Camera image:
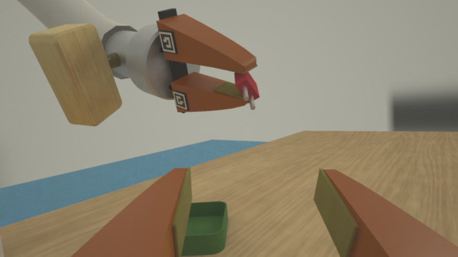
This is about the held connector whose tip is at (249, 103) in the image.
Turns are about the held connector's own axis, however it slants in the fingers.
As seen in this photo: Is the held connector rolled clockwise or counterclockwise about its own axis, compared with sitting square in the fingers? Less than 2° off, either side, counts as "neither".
counterclockwise
